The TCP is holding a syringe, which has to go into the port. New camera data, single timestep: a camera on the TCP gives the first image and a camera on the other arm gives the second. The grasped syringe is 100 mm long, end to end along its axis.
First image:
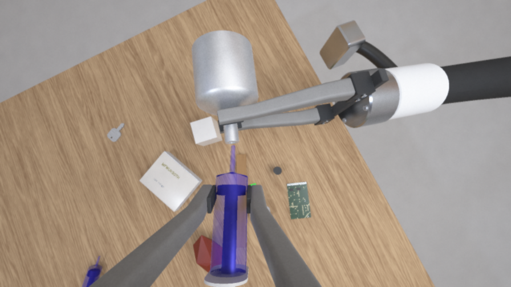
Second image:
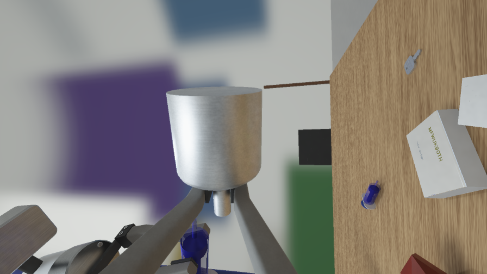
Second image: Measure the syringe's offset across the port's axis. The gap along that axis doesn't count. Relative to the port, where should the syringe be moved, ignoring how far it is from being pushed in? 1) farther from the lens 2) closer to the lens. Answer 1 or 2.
2

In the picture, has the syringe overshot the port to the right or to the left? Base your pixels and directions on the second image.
It has overshot to the left.

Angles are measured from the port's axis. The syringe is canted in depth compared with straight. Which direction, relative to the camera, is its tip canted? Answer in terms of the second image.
Toward the camera

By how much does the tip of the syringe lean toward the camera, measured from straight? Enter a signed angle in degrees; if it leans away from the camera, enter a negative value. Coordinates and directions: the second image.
10°

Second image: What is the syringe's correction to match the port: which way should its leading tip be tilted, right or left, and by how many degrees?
Left, 4 degrees
